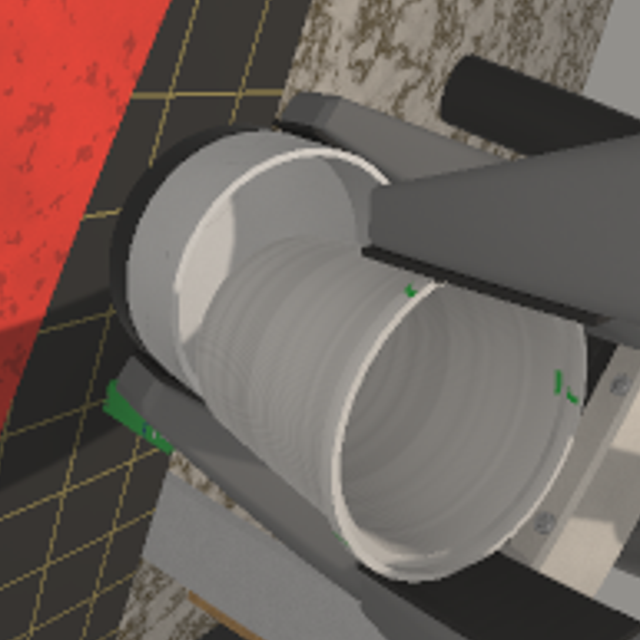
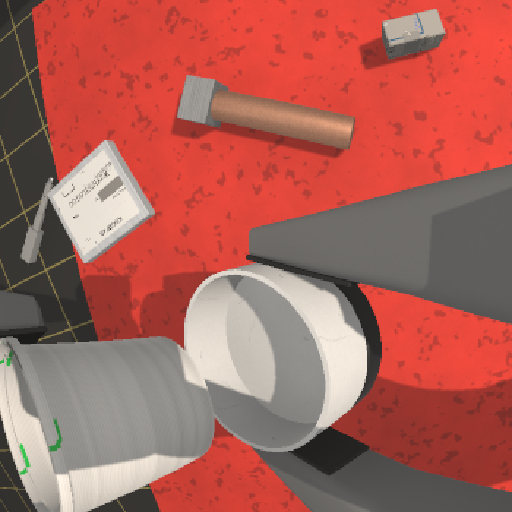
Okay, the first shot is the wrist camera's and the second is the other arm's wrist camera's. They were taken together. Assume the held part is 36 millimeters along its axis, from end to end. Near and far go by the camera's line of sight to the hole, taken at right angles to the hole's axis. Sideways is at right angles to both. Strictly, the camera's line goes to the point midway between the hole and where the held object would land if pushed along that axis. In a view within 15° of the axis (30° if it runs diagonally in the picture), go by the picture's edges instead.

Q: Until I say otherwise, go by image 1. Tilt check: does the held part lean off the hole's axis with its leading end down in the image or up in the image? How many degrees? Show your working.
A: Leading end at (292, 341)
30 mm back along its center line: (437, 408)
If it were straight, that would be at (435, 423)
The difference has a component of 14.1 px up in the image
At about 8.33 px/mm, that's 14.1 / 8.33 = 1.7 mm
Its tail end leans asin(1.7 / 30) = 3° that way, so its leading end points down in the image
So: 3° down

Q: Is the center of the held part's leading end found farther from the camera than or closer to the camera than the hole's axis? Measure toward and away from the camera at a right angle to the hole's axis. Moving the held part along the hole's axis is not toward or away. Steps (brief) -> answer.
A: Image 1: leading end at (292, 341), hole at (302, 290)
Image 2: leading end at (171, 399), hole at (246, 365)
Let g be the gap along the axis, d the offset away from image 1's camera, and s the offset downward in image 1
s ≈ 7.5 mm
In image 1 it looks 2.2 mm out along the axis: 0.64 g + 0.76 d - 0.03 s = 2.2
In image 2 it looks 19.4 mm out along the axis: 0.76 g - 0.53 d + 0.37 s = 19.4
Solving: g = 15.2 mm, d = -9.6 mm
So: closer
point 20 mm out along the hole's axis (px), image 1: (381, 331)
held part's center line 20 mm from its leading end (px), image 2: (93, 420)
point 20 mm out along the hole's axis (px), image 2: (178, 393)
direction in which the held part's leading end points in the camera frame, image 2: [0.76, 0.06, 0.65]
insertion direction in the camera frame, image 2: [0.73, 0.00, 0.68]
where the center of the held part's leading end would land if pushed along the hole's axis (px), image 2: (219, 379)
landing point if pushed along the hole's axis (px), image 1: (236, 307)
